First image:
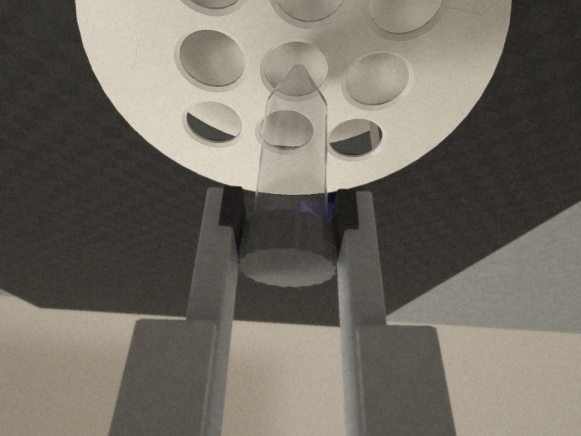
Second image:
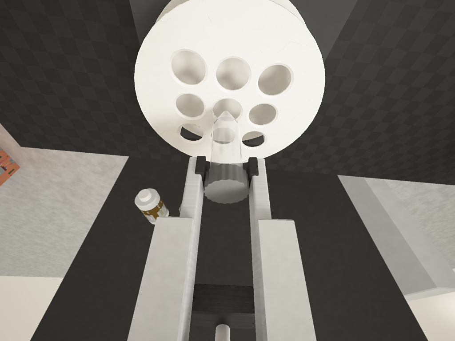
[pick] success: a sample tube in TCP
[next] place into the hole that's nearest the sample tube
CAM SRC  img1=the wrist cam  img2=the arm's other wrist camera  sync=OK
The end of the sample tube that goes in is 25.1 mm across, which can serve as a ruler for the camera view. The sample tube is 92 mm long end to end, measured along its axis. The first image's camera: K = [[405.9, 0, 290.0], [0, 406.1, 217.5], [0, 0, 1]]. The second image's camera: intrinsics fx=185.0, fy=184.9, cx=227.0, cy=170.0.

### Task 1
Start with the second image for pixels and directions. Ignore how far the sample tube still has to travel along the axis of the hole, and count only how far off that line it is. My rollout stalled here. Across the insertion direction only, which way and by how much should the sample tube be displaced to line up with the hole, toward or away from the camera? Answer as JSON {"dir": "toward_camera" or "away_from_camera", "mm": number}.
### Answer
{"dir": "toward_camera", "mm": 2}
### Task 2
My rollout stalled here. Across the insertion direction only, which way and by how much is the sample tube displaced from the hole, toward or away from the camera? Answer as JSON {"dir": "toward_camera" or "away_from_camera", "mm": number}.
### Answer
{"dir": "away_from_camera", "mm": 2}
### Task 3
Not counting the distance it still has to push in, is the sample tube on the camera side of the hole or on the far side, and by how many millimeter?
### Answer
On the far side, 2 mm.
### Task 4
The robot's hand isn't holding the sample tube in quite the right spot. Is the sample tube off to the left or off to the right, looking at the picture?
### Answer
It's off to the left.
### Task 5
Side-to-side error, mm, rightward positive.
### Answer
-1 mm
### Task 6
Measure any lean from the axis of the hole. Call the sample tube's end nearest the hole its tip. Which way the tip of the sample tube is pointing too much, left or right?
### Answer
It points too much to the left.
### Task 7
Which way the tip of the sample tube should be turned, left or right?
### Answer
It should be turned to the right.
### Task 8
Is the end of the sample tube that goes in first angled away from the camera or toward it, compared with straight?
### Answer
away
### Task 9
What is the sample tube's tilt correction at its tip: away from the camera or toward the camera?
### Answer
The tip needs 4° toward the camera.
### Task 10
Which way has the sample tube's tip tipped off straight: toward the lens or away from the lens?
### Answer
Away from the lens, by 4°.
